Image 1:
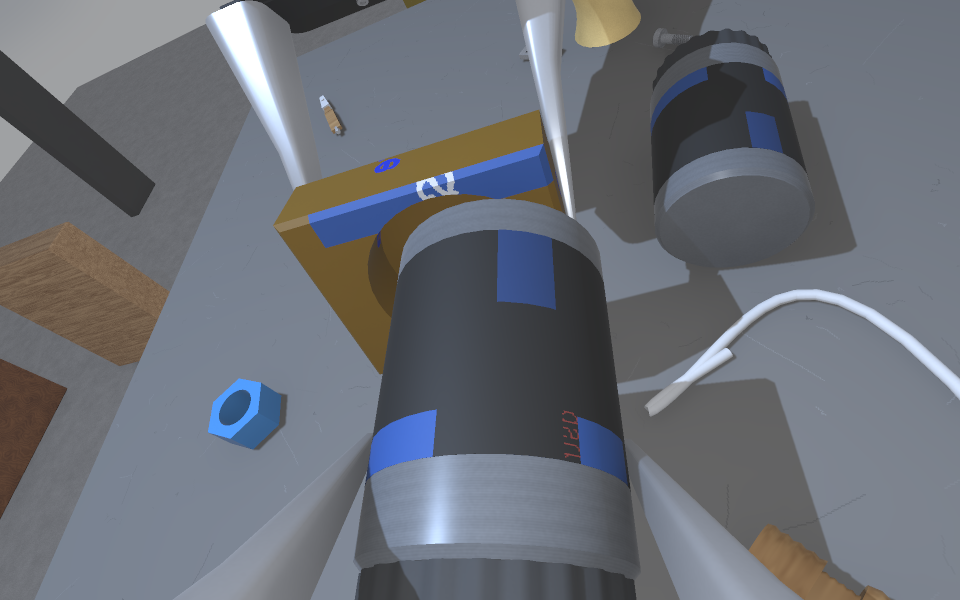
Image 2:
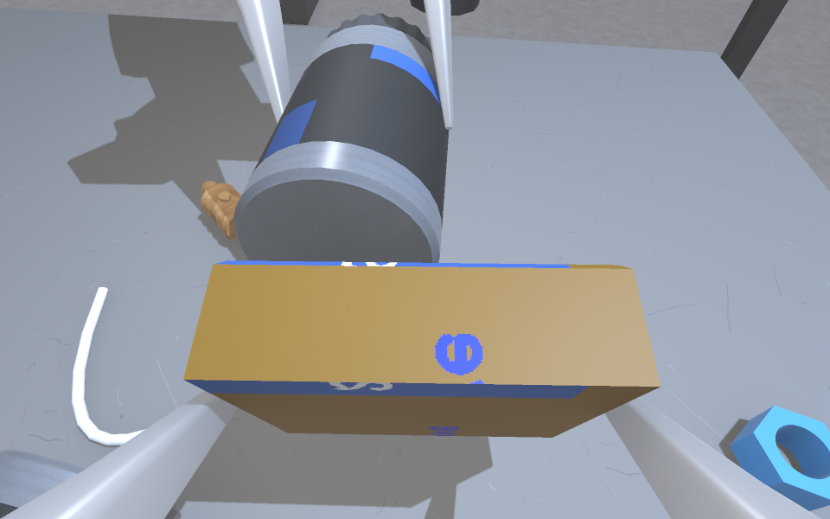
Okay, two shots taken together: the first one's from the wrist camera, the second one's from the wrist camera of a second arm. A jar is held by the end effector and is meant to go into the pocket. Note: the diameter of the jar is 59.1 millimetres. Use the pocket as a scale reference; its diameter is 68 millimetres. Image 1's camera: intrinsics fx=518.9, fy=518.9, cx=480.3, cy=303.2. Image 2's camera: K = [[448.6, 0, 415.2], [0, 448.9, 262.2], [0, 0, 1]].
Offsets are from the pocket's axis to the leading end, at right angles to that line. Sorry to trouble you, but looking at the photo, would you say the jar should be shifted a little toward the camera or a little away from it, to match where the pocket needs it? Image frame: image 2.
away
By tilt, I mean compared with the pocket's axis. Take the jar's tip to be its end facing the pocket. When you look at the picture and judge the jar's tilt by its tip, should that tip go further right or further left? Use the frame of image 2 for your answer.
The tip should go further right.
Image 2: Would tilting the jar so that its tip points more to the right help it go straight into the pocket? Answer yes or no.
yes
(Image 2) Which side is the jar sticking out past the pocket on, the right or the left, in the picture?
left
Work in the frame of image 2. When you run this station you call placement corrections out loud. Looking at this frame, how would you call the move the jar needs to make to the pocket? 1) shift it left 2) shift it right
2
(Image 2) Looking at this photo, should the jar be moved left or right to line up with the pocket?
It should be moved right.
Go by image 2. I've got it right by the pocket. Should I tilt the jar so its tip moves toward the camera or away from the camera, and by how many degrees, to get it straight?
Tip away from the camera, 12°
